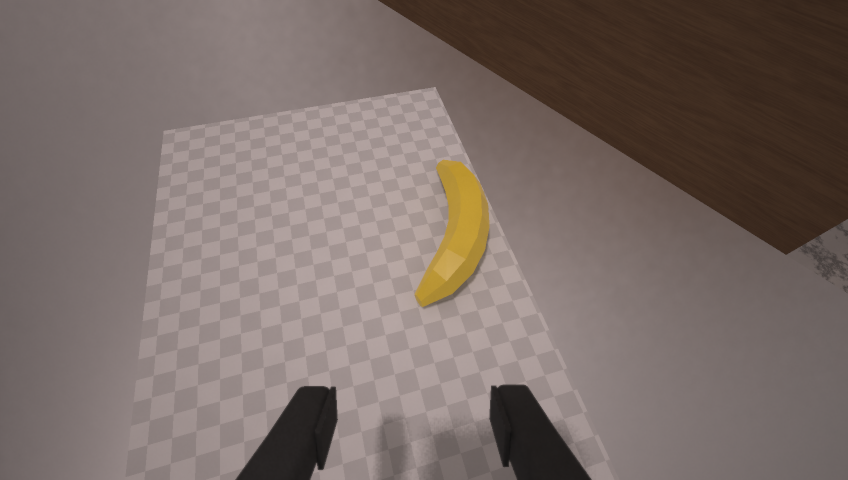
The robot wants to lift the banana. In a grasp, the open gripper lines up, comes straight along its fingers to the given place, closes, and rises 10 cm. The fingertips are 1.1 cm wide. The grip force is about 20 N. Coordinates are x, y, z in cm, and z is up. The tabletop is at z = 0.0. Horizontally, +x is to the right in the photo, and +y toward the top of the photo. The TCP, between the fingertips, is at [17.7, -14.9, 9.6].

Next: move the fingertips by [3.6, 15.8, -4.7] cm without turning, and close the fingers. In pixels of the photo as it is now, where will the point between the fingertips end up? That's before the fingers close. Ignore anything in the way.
[475, 139]

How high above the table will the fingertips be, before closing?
4.9 cm

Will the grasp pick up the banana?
No

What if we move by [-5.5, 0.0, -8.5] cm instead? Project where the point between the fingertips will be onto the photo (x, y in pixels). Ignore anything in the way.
[297, 429]

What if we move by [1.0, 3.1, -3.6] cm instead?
[438, 334]

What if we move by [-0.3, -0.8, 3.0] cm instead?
[400, 419]

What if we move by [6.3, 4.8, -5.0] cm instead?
[548, 310]

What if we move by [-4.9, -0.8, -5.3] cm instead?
[288, 445]

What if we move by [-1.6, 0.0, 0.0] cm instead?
[359, 402]

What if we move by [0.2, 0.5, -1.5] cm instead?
[421, 393]
